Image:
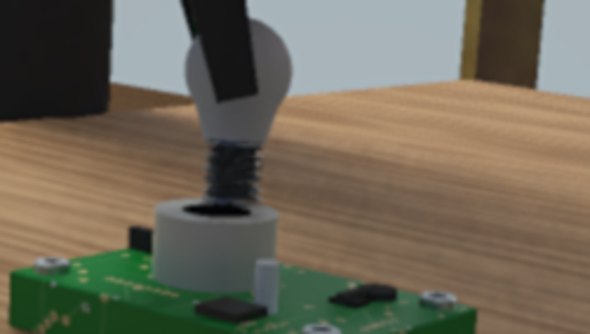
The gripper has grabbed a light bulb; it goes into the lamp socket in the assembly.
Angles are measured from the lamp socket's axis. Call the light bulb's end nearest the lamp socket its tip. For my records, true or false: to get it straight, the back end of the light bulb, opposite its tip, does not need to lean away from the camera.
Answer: True
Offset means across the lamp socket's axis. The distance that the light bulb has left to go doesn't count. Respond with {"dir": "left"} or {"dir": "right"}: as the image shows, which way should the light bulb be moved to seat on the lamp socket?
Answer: {"dir": "left"}
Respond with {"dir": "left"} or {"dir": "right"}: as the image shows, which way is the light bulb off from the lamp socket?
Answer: {"dir": "right"}
